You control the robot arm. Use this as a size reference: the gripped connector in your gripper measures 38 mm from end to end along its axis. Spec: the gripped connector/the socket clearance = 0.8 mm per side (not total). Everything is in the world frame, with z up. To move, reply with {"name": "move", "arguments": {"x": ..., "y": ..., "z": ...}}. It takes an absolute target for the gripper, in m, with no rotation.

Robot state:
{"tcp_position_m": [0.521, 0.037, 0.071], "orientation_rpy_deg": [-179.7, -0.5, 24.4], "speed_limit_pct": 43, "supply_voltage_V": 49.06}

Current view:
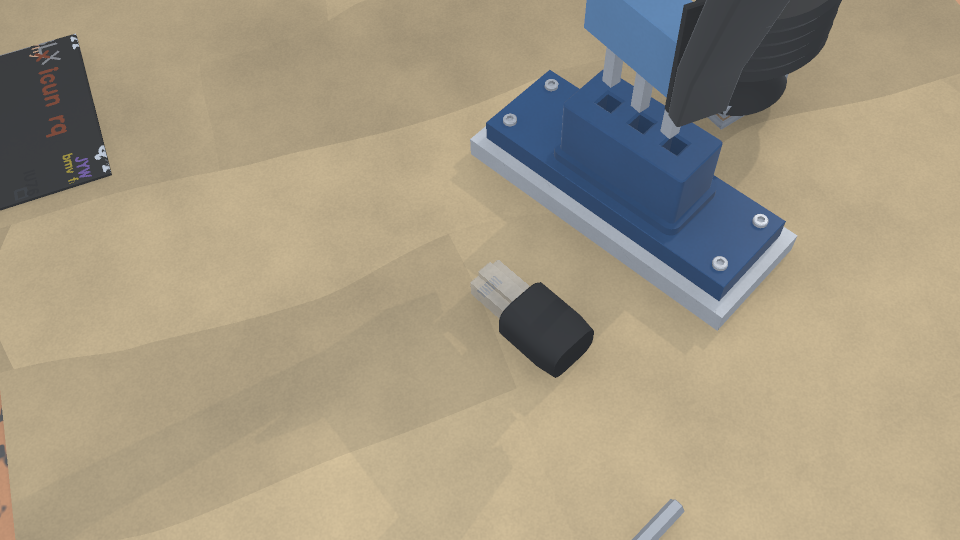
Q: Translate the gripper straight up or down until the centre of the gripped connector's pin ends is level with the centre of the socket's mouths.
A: {"name": "move", "arguments": {"x": 0.521, "y": 0.037, "z": 0.061}}

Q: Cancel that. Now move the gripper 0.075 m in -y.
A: {"name": "move", "arguments": {"x": 0.521, "y": -0.038, "z": 0.071}}
